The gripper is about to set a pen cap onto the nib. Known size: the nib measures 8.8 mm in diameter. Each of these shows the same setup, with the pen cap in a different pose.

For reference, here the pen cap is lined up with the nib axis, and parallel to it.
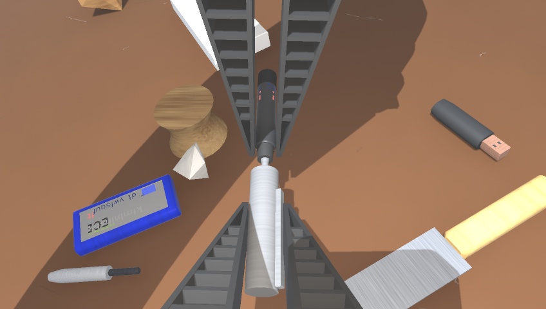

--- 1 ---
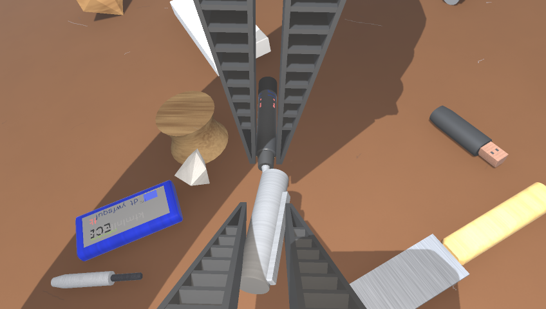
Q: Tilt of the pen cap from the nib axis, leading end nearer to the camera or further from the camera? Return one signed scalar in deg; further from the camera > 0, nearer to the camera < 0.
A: 9.0
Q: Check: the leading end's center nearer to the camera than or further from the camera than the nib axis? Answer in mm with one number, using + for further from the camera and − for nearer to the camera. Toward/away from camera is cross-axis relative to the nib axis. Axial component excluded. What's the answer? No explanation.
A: -0.5
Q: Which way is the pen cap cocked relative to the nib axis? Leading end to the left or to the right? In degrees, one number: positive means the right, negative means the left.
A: 8.8
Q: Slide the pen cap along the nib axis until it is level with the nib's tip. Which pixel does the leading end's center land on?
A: [275, 175]
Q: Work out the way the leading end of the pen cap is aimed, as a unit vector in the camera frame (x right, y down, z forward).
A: [0.18, -0.71, 0.69]

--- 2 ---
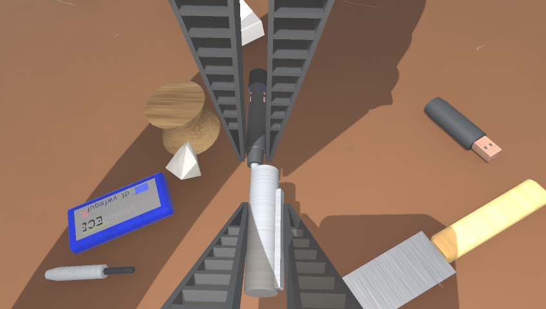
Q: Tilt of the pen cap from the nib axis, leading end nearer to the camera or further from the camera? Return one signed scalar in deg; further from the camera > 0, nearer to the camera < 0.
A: 2.2
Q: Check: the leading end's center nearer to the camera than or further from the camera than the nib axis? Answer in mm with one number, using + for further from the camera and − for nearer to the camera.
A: -3.5
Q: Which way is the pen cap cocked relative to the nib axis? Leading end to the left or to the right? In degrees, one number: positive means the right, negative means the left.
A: 0.5
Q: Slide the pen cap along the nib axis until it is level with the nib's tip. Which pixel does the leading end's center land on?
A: [265, 170]
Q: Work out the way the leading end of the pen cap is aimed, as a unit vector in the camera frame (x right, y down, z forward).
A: [0.03, -0.84, 0.54]

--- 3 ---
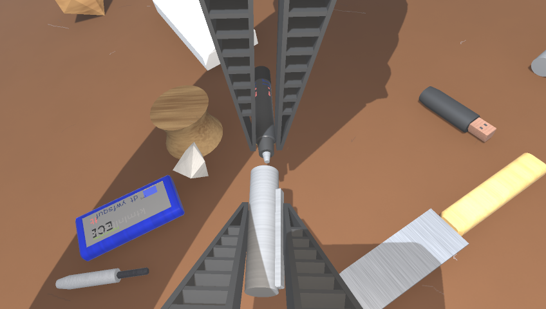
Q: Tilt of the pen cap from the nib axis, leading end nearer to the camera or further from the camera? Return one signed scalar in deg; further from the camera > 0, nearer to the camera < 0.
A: 0.4
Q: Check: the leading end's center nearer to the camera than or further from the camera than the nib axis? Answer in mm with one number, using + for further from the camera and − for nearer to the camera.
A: -3.0
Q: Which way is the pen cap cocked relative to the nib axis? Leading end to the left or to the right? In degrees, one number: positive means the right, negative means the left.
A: 4.3
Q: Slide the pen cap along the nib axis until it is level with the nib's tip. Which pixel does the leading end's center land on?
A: [263, 158]
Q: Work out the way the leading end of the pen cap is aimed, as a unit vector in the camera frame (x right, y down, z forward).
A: [0.02, -0.82, 0.57]

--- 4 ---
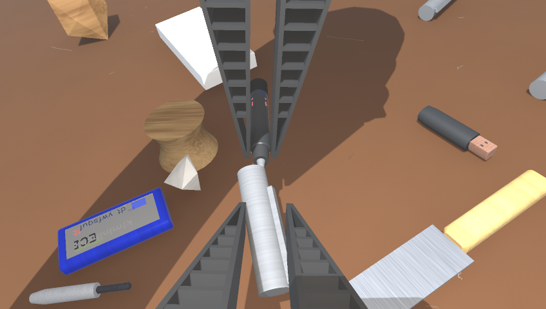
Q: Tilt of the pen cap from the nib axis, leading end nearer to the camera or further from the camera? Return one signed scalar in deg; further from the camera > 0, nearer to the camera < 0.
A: -9.9
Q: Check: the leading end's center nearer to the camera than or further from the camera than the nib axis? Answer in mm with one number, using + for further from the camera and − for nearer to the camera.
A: 0.0
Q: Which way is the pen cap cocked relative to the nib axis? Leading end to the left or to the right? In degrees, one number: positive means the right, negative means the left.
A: -9.0
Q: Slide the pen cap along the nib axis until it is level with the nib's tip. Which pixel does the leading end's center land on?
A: [251, 169]
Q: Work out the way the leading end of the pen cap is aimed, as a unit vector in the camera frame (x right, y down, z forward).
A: [-0.19, -0.84, 0.51]

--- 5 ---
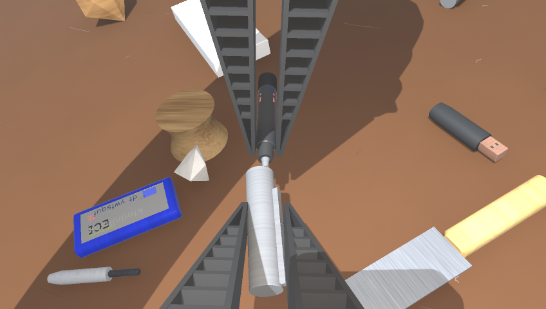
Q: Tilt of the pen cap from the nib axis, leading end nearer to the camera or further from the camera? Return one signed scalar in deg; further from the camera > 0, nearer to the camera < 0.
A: 0.1
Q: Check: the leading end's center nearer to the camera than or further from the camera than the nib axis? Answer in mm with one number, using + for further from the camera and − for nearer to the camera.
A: -0.2
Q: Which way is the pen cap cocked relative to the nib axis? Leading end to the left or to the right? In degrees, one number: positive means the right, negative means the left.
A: -4.4
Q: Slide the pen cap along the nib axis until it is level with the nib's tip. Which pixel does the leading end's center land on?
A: [259, 166]
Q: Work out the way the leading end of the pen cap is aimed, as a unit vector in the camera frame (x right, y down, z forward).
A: [-0.05, -0.79, 0.61]
